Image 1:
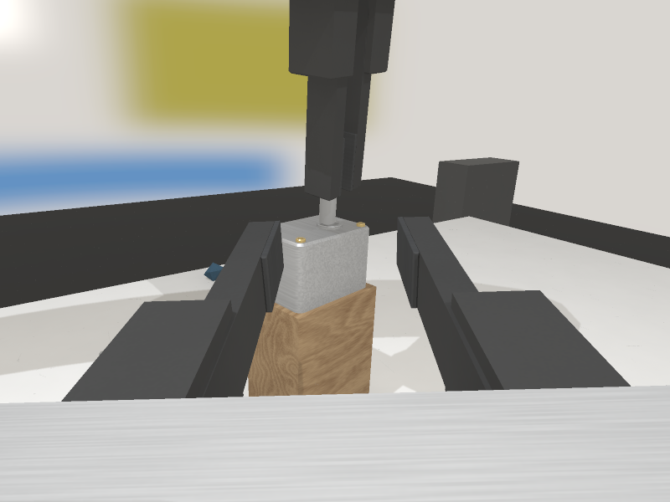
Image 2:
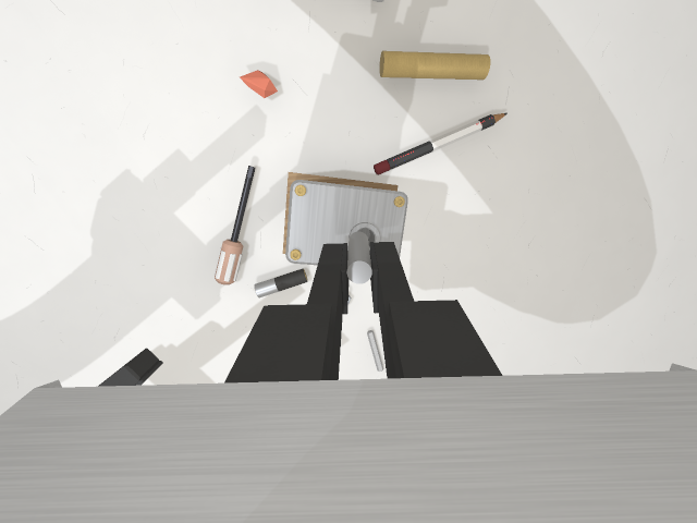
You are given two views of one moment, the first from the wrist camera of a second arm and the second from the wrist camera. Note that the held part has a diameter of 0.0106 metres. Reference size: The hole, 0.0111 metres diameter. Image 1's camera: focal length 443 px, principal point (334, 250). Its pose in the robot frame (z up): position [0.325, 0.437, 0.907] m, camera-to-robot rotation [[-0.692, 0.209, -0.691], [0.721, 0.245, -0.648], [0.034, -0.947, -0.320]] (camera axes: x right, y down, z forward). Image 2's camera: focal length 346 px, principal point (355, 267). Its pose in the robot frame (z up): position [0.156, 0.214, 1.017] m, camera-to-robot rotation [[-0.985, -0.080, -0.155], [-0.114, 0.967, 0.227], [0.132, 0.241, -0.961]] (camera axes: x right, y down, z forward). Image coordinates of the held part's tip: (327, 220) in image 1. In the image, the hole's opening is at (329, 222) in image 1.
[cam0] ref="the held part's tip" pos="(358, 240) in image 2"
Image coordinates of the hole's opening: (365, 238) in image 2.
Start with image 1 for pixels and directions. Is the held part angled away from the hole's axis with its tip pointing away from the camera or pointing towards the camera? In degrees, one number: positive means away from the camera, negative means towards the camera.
11
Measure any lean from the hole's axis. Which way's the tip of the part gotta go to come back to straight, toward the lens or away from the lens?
Toward
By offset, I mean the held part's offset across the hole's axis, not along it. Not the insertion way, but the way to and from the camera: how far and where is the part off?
3.7 mm too close to the camera
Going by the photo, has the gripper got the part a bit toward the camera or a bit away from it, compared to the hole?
A bit toward the camera, 3.7 mm.
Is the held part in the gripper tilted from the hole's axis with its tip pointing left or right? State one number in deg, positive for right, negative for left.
-2
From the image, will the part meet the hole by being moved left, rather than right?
No
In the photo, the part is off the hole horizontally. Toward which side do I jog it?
The right side
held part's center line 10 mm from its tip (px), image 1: (327, 206)
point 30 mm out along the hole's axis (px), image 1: (331, 177)
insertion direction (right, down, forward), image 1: [-0.03, 0.95, 0.32]
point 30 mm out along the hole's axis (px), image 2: (375, 248)
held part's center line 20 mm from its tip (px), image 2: (358, 253)
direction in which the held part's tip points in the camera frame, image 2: [0.00, -0.37, 0.93]
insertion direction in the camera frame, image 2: [-0.13, -0.24, 0.96]
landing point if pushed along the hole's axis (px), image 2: (357, 240)
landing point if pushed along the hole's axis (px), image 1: (326, 224)
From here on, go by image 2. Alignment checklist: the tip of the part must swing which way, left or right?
left
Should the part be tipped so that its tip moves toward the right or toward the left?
Its tip should move toward the left.
